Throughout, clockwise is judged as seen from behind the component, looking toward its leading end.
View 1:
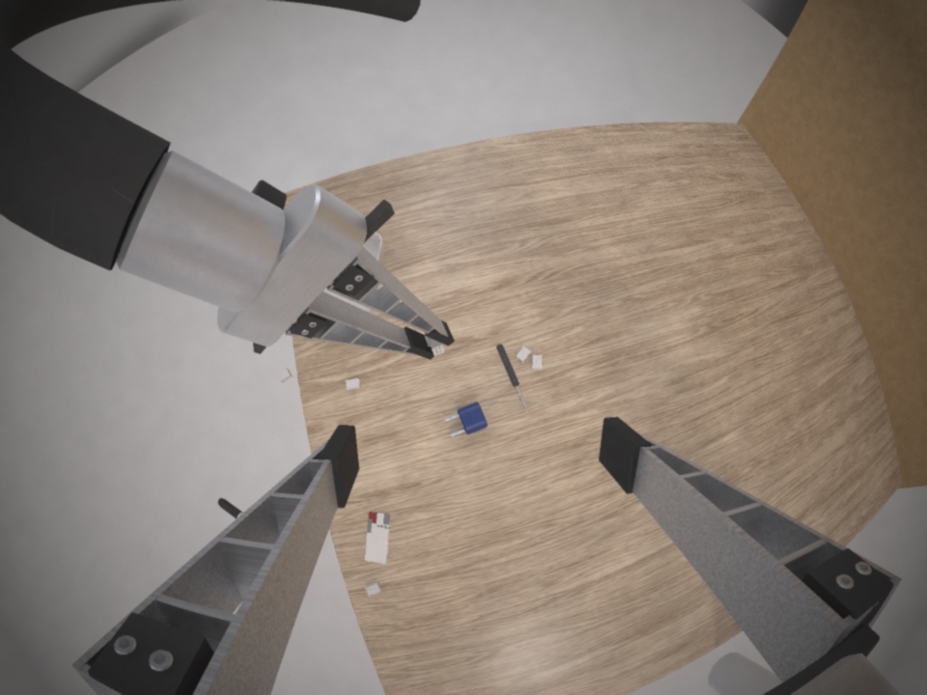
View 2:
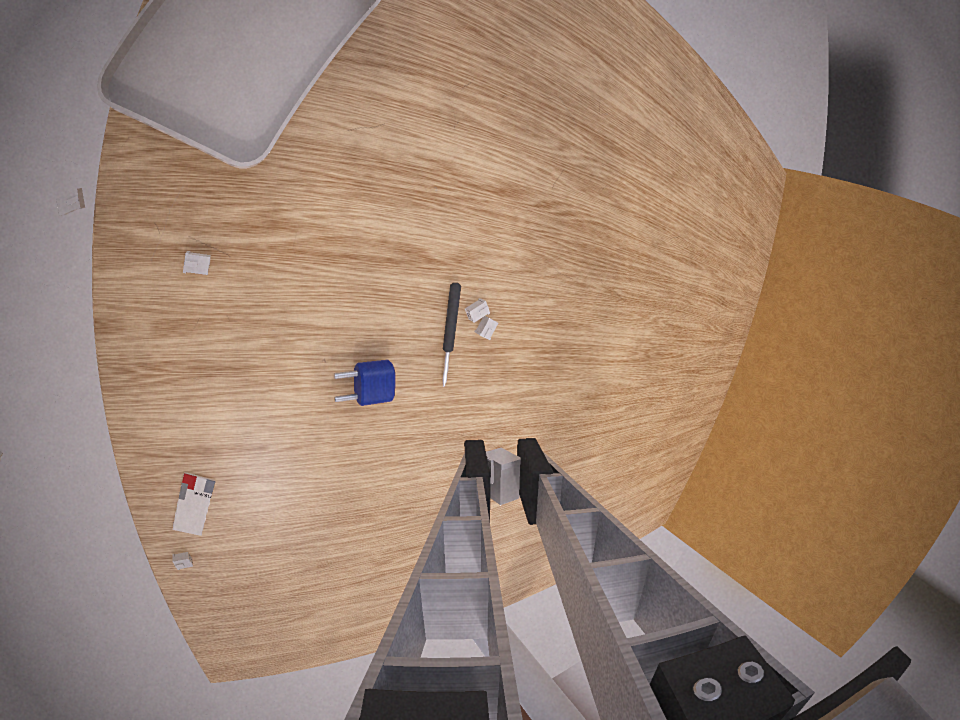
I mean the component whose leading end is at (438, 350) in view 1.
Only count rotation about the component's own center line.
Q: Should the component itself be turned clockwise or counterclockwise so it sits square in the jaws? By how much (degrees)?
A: 30° clockwise
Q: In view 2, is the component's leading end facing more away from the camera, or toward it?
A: Away
